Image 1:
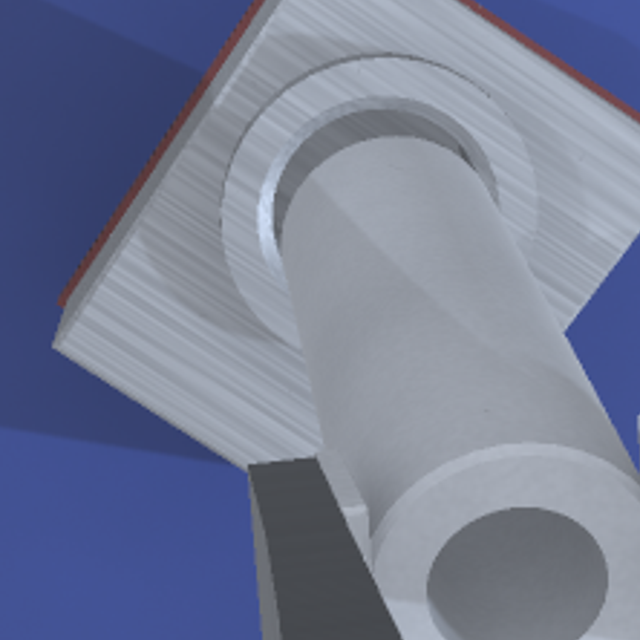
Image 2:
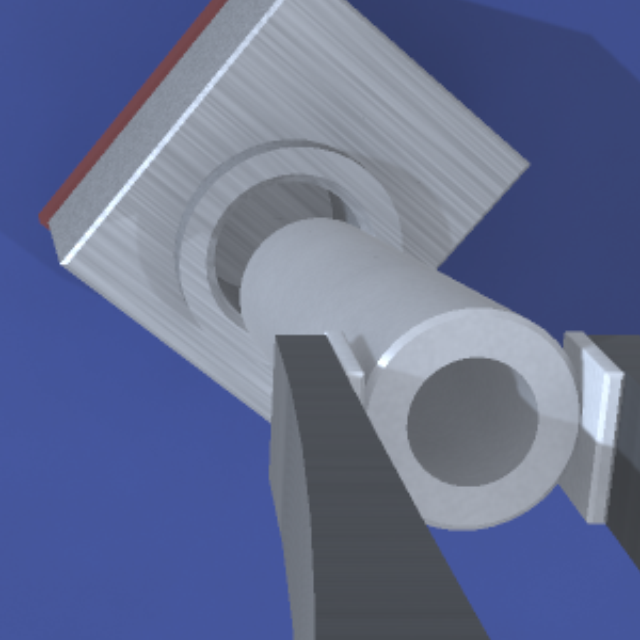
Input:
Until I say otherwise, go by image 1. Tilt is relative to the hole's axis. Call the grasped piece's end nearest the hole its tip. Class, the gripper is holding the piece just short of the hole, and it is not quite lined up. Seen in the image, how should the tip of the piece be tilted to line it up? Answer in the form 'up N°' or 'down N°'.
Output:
down 8°
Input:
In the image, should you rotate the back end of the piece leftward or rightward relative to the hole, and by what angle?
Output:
Leftward, 3°
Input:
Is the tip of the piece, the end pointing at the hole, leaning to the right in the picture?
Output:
No
